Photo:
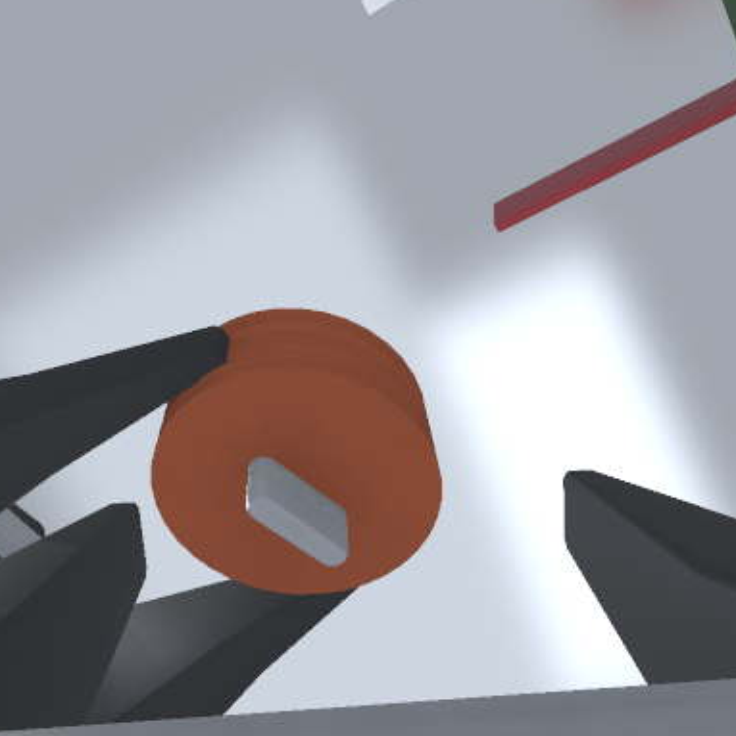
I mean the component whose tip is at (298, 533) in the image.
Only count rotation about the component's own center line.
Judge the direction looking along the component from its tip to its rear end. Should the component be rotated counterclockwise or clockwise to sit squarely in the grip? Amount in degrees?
14 deg clockwise
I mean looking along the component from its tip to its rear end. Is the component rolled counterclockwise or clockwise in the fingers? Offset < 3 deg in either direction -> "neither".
Counterclockwise
